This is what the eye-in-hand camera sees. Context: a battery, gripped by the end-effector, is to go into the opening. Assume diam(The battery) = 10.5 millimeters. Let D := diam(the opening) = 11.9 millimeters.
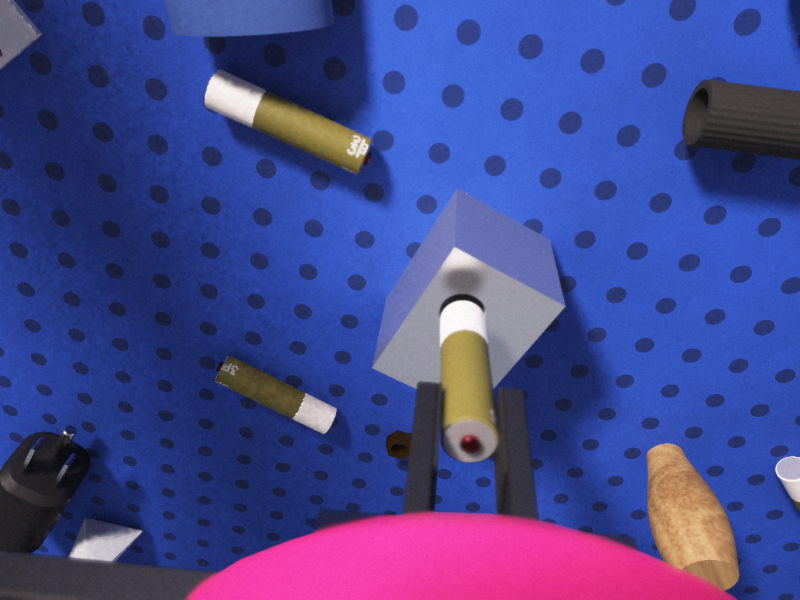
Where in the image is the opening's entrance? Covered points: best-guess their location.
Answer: (462, 313)
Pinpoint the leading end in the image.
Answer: (462, 319)
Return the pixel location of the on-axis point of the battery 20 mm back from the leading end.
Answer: (465, 366)
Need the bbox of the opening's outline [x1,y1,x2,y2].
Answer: [439, 293, 485, 331]
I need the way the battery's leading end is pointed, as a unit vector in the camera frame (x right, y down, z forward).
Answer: [0.06, -0.47, 0.88]
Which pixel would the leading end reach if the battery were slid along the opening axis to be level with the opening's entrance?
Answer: (462, 299)
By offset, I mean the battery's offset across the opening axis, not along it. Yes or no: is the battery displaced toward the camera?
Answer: Yes
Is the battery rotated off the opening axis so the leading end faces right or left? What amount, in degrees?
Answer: 2° left
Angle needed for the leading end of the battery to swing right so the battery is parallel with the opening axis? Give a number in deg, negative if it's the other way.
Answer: 2
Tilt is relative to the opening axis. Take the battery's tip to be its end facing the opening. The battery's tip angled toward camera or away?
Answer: away
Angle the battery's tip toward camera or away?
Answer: toward
